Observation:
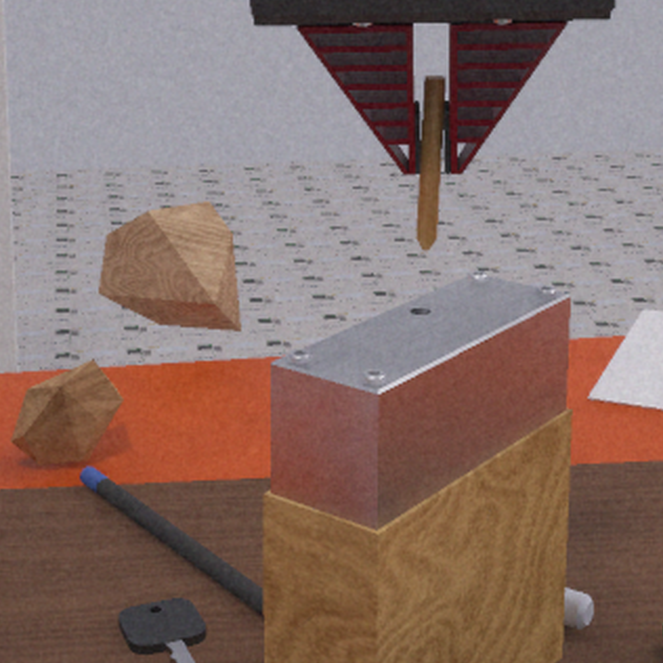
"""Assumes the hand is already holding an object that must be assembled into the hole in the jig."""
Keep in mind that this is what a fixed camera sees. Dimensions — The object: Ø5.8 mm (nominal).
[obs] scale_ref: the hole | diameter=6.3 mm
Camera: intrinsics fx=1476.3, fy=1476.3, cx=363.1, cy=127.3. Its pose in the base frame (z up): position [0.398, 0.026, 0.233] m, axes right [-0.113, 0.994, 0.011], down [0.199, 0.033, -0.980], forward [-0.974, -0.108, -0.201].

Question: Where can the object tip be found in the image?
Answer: [425, 249]
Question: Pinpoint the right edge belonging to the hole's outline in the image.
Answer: [431, 311]
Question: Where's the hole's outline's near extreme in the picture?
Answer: [420, 314]
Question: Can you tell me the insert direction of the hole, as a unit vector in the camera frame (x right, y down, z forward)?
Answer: [-0.01, 0.98, 0.20]
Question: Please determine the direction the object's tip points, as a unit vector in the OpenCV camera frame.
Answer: [-0.04, 0.98, 0.21]
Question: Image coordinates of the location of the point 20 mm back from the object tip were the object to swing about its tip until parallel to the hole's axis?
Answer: [427, 178]
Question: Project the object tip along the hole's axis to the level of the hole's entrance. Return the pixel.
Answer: [424, 337]
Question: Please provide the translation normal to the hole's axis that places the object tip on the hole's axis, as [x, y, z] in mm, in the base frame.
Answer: [-22.3, -2.7, 0.0]
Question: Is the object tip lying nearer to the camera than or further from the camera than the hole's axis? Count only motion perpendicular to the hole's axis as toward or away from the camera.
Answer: Nearer
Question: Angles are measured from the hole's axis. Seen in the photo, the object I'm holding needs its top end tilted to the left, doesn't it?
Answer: Yes
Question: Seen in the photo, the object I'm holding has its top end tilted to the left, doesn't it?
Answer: No
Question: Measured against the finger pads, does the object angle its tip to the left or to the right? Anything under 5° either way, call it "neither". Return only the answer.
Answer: neither
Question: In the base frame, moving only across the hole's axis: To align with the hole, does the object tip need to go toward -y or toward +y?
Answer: -y
